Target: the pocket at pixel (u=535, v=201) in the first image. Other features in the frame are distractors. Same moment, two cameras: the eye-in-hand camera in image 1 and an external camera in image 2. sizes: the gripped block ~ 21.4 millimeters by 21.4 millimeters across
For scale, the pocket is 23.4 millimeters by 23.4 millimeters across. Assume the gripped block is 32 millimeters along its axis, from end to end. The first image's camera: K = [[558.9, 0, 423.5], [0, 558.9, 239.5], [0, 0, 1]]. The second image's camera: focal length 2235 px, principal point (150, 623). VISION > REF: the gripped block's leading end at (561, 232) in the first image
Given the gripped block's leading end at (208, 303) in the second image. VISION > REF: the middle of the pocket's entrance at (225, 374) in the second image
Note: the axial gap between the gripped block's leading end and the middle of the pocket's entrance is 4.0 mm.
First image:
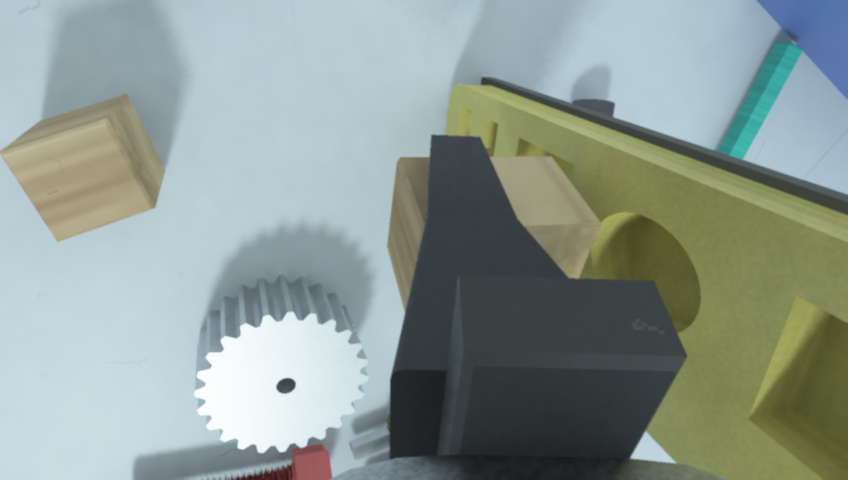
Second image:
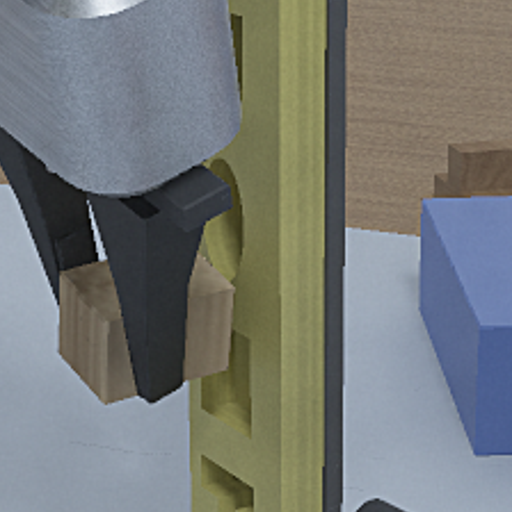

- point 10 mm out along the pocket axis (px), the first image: (495, 202)
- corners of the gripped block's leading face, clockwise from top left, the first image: (554, 161), (601, 223), (567, 305), (529, 240)
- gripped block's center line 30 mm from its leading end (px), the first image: (411, 239)
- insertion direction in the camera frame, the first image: [0.94, -0.04, 0.33]
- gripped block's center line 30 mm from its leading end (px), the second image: (88, 336)
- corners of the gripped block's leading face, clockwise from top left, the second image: (188, 242), (235, 287), (228, 364), (183, 318)
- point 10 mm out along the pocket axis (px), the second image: (185, 382)
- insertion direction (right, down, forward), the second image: [0.89, -0.22, 0.40]
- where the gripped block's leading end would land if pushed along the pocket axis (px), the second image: (224, 300)
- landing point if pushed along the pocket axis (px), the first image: (578, 232)
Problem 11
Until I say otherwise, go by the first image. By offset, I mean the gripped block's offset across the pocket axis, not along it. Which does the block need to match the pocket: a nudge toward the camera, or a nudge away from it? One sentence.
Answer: It needs a nudge away from the camera.
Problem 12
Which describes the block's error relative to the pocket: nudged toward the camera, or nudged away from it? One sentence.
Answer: It's nudged toward the camera.
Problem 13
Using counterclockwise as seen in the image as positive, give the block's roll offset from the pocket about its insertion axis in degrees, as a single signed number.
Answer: -16
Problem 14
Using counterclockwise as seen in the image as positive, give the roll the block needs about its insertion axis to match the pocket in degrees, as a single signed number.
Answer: 16
